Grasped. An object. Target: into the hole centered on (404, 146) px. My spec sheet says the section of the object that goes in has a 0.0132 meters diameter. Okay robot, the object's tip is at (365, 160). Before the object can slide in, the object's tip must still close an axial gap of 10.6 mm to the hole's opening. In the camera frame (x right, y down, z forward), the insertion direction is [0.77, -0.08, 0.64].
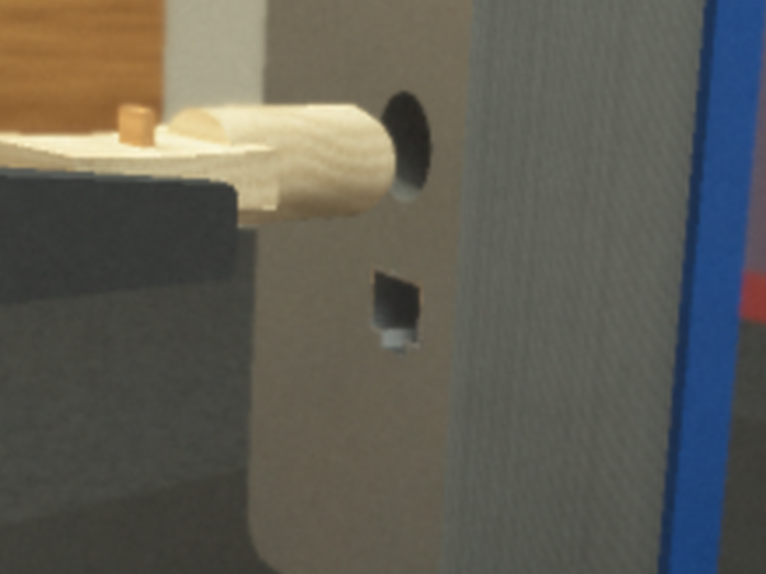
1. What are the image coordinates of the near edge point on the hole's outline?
(431, 146)
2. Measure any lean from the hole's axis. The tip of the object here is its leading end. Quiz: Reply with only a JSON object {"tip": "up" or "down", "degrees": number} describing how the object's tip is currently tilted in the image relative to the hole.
{"tip": "up", "degrees": 3}
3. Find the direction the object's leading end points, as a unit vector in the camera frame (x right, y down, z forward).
[0.59, -0.15, 0.79]
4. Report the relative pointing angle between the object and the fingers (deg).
14°
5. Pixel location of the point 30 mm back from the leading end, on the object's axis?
(157, 169)
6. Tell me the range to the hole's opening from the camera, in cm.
28.9 cm
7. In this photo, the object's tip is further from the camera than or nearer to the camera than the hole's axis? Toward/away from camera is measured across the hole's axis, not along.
Nearer
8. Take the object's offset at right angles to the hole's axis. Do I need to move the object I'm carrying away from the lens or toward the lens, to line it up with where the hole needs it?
I need to move it away from the lens.
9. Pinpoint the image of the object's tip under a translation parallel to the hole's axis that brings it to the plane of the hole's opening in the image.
(442, 161)
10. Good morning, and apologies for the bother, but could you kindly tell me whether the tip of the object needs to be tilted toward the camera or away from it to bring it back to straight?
Toward
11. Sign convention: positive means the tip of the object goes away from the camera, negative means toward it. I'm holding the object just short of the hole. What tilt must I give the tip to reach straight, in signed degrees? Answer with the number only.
-14
